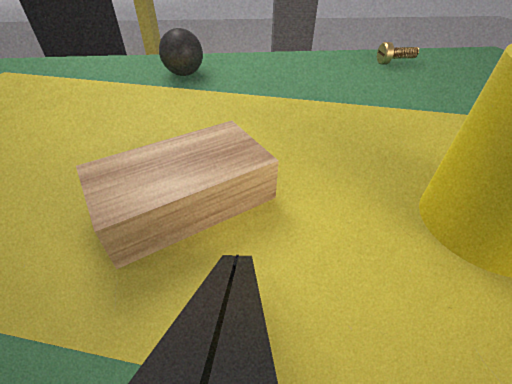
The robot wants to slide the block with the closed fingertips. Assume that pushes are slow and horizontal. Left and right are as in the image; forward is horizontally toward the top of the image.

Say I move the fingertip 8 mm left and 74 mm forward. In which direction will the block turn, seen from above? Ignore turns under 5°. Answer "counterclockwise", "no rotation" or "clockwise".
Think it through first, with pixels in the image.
The push goes from (237, 263) to (231, 176).
In the image, it goes mostly up.
The center of mass is at (183, 183).
The push's line passes right of the center of mass.
Pushing up, right of the center of mass, turns it counterclockwise.
Answer: counterclockwise
